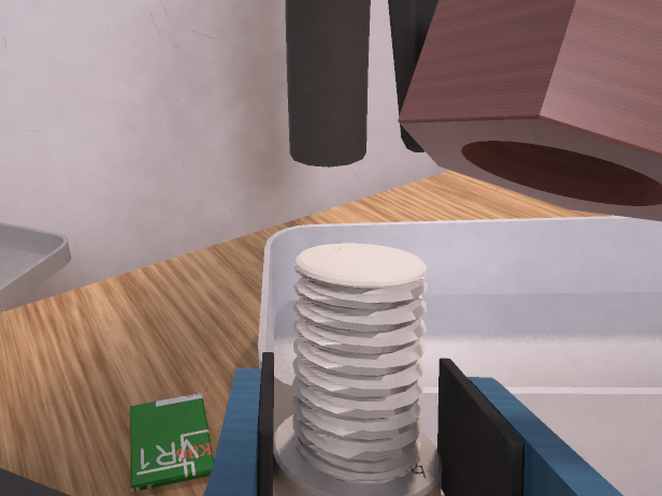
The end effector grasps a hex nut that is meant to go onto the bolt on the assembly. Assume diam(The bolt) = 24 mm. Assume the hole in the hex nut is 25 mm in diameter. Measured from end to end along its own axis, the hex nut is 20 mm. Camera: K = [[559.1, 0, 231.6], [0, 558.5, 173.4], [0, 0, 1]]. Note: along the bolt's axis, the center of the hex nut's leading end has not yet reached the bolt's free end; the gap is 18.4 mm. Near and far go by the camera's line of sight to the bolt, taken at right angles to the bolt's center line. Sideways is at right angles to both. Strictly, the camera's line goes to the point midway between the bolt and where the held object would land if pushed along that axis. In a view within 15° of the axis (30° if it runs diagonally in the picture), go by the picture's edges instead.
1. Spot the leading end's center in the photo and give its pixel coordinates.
(556, 174)

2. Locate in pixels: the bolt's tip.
(359, 258)

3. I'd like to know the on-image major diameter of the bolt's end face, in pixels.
123 px

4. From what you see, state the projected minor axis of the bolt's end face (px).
33 px

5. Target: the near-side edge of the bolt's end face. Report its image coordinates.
(349, 275)

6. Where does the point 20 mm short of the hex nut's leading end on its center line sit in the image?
(599, 38)

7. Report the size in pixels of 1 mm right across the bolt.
5.6

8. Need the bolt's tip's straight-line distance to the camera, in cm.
10.5 cm

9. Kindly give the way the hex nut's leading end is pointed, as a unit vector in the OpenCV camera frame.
[-0.34, 0.94, -0.08]

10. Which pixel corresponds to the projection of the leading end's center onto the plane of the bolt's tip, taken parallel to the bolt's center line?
(547, 305)

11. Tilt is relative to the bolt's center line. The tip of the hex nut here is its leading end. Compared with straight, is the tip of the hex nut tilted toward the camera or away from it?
The tip is tilted 19° toward the camera.

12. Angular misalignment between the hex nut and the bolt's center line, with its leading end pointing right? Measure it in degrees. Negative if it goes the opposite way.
-14

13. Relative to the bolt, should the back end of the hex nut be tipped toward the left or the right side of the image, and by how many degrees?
Toward the left side, 14 degrees

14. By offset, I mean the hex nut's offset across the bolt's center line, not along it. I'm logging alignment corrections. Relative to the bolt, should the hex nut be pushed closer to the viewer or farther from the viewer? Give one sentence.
It should be pushed farther from the viewer.
